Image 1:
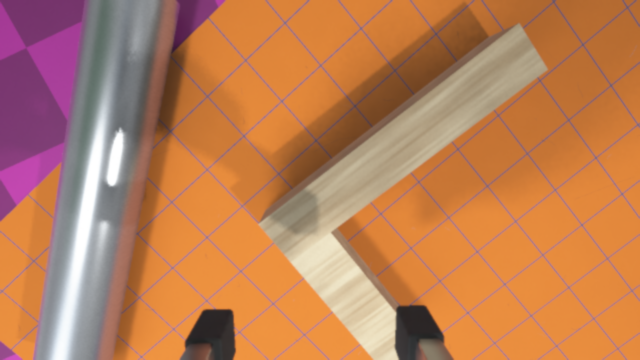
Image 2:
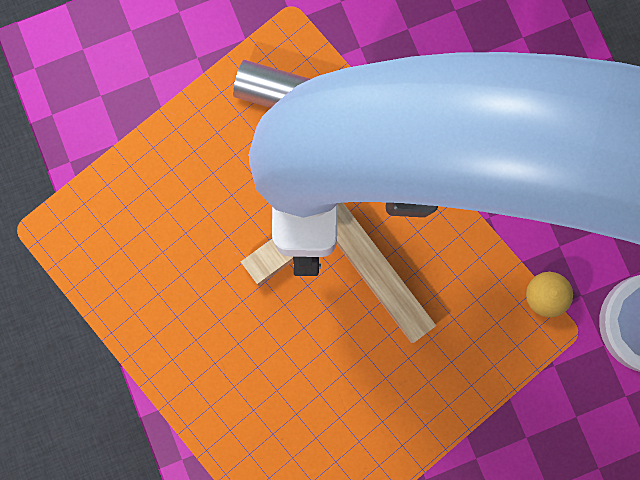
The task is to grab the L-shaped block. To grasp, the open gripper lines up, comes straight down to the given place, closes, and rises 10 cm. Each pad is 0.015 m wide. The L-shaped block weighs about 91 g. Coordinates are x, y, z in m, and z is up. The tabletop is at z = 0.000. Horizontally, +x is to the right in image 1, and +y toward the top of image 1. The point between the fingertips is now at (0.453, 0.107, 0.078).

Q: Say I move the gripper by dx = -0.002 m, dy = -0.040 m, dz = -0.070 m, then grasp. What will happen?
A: A finger hits the L-shaped block on the way in.

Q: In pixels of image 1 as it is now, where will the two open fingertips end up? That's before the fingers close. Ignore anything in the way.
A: (262, 318) and (359, 316)
